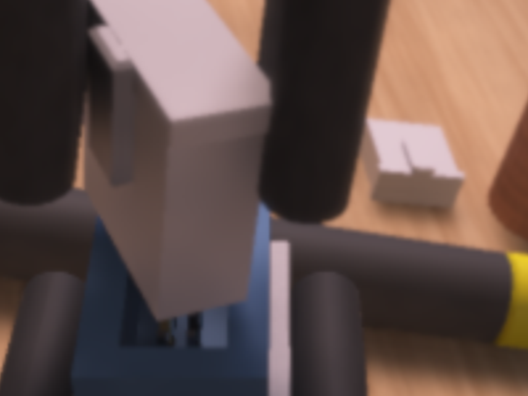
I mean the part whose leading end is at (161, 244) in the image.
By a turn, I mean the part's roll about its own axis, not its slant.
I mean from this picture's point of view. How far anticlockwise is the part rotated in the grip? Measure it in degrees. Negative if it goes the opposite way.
23
